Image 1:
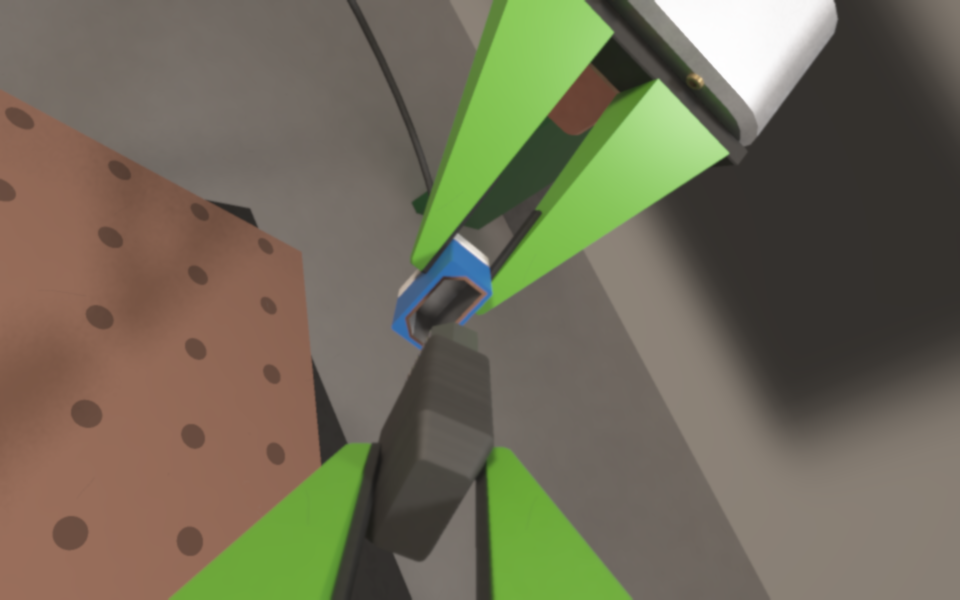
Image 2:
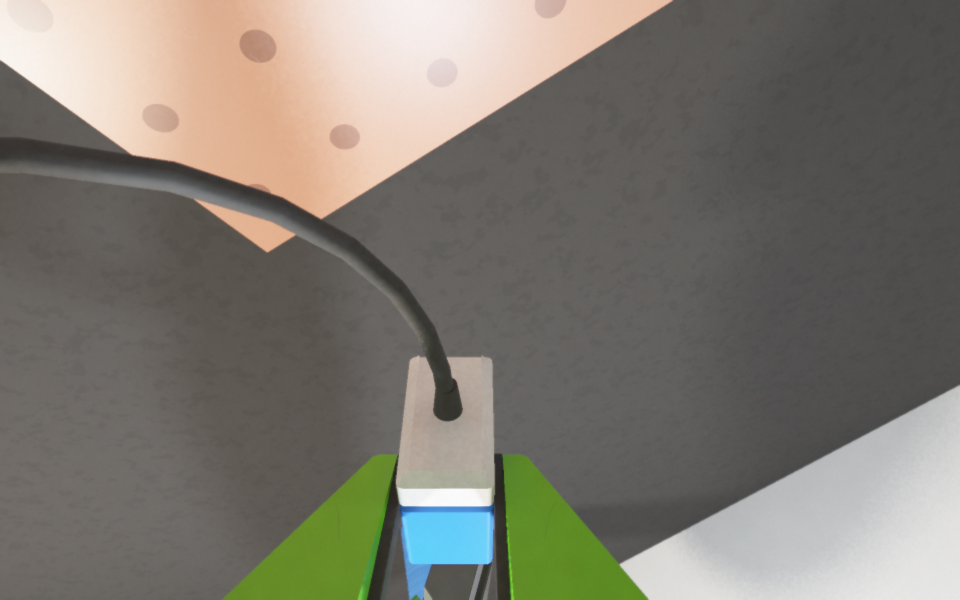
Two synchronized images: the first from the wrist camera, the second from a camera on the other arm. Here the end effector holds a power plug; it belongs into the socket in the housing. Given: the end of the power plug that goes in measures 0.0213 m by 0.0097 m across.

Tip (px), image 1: x=438, y=361
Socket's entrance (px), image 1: x=441, y=310
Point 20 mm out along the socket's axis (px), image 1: x=439, y=347
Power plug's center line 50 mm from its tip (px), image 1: x=421, y=507
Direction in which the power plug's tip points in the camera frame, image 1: [-0.01, -0.36, 0.93]
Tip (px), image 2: x=456, y=559
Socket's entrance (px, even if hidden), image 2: x=452, y=495
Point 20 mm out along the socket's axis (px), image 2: x=455, y=546
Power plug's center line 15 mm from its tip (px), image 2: x=454, y=592
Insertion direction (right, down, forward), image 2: [0.00, -0.74, -0.67]
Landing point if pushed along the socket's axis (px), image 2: x=452, y=495
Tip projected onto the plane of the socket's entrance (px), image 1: x=441, y=310
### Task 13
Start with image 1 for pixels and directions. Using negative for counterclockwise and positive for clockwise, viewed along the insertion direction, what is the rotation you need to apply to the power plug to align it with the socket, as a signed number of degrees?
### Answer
+15°
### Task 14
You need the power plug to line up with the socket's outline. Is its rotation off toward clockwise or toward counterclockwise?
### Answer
It's off toward counterclockwise.
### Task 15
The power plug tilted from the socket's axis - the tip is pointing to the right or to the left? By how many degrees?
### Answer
Right, 1 degree
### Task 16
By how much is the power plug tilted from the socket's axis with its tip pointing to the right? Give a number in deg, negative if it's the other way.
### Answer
1
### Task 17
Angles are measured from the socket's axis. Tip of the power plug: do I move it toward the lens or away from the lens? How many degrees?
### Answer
Toward the lens, 4°
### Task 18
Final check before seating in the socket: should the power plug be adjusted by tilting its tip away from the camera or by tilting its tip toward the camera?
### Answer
It should be adjusted by tilting its tip 4° toward the camera.
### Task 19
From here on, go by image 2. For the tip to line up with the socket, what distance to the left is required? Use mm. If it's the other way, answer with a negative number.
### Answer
0.1
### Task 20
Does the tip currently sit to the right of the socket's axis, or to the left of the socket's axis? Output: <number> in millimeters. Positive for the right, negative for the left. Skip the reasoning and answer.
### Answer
0.1
